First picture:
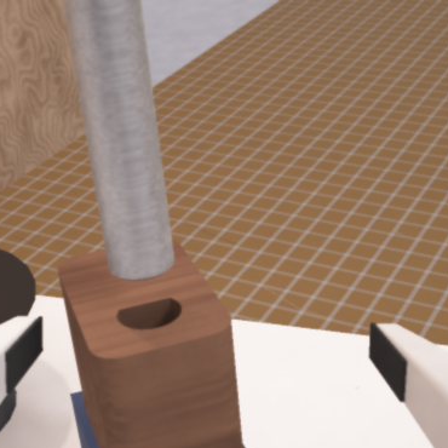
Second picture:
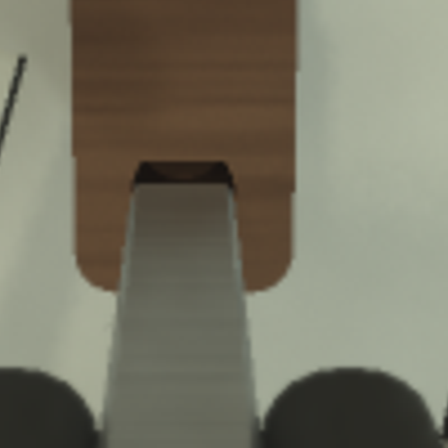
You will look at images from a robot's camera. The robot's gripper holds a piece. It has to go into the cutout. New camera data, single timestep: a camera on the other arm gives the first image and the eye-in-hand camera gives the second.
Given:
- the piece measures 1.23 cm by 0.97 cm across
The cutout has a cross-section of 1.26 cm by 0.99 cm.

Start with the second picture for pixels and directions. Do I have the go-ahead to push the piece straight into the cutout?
Yes. It's lined up and straight, so push it straight in.
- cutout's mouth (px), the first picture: x=149, y=312
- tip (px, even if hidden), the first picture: x=141, y=266
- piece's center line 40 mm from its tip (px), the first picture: x=109, y=50
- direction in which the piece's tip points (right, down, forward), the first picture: [0.11, 0.85, 0.52]
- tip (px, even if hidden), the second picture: x=182, y=210
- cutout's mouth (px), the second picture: x=183, y=190
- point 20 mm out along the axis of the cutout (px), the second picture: x=183, y=233
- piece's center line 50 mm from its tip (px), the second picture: x=180, y=353
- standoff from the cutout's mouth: 10.0 mm
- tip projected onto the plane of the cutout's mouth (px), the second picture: x=182, y=190
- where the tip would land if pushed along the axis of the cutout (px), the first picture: x=148, y=312
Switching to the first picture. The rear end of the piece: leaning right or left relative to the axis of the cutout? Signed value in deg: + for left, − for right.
0
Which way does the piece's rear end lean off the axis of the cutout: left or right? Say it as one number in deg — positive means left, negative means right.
0
